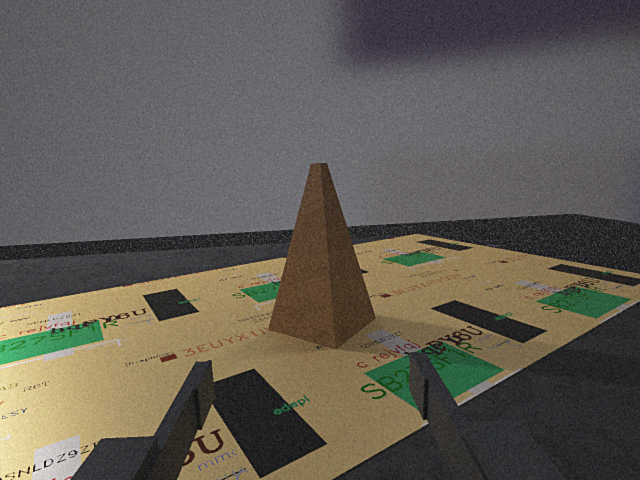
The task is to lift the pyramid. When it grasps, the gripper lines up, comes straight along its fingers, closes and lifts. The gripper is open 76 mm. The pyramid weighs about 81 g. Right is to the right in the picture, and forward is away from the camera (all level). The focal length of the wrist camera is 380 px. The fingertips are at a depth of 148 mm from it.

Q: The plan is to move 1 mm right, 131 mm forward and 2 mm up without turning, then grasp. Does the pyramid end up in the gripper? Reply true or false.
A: true

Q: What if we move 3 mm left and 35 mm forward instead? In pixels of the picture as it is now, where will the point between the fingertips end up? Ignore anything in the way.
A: (306, 335)

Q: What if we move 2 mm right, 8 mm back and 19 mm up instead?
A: (316, 338)

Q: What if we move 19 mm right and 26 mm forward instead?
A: (353, 342)

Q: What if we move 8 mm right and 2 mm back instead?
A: (332, 376)

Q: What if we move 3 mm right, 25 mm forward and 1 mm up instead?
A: (320, 342)

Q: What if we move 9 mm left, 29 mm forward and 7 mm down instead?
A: (295, 354)

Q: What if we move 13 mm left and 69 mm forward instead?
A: (291, 308)
